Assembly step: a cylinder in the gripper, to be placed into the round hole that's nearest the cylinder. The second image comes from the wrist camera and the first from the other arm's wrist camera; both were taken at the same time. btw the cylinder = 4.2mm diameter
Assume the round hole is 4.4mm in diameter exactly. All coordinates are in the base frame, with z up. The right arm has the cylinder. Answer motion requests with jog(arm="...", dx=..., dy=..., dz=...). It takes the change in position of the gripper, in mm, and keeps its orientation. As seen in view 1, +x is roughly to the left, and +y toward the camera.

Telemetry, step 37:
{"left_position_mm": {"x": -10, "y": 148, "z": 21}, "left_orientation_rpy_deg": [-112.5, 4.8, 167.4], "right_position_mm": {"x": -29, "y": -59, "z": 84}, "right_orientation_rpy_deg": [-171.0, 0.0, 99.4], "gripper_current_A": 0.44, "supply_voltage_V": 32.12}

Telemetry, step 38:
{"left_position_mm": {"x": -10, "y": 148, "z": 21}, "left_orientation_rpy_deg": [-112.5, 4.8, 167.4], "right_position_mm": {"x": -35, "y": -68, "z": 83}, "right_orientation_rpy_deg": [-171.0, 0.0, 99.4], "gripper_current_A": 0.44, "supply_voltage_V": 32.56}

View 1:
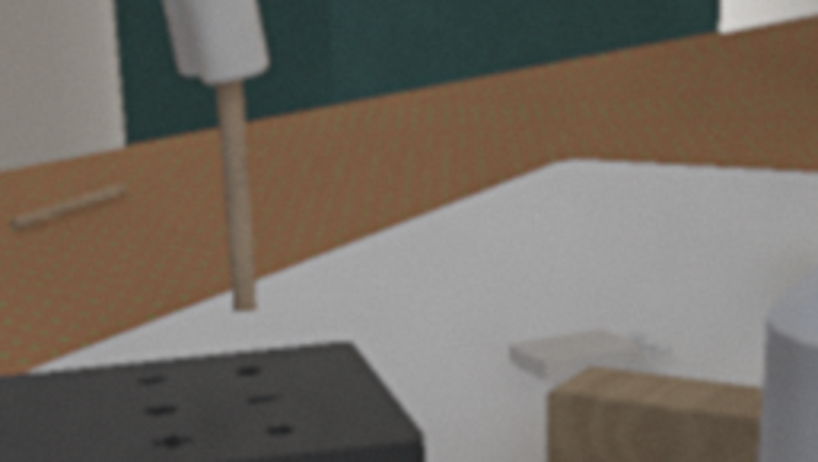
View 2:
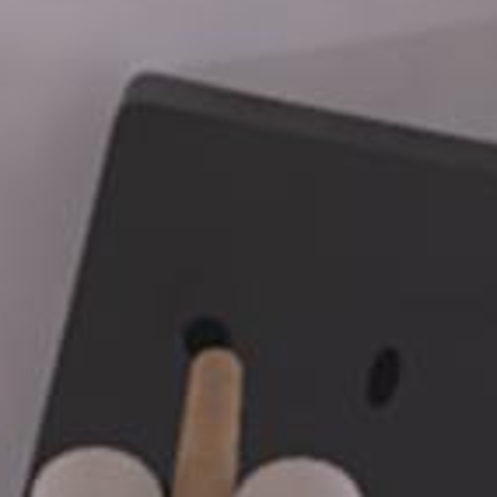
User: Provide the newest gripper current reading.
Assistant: 0.44 A

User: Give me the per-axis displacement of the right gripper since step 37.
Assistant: {"x": -6, "y": -9, "z": -1}

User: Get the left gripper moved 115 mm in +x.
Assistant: jog(arm="left", dx=115, dy=0, dz=0)
